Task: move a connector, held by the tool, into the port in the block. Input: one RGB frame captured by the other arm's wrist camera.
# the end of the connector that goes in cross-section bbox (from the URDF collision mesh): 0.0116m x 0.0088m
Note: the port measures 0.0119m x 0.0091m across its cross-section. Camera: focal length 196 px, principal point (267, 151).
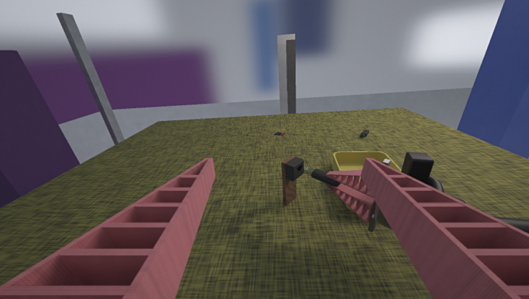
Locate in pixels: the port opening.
(299, 168)
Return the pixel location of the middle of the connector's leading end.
(305, 169)
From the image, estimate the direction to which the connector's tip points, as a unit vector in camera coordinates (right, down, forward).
[-0.72, -0.26, 0.65]
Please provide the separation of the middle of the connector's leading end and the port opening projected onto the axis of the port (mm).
11
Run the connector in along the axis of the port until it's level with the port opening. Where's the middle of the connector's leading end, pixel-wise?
(300, 167)
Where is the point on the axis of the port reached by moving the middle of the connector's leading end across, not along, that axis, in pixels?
(305, 170)
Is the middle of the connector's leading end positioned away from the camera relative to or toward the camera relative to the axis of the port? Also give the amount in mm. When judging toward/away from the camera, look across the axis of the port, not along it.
Hard to tell from this view: somewhere between 6 mm toward and 7 mm away. A closer look or another angle would help.
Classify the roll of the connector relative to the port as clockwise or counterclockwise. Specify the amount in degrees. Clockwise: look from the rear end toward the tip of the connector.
Unclear from this view: probably between 25° clockwise and 38° counterclockwise. A closer look or another angle would help.
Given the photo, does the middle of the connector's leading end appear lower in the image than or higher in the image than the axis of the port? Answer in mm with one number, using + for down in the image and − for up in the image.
-1
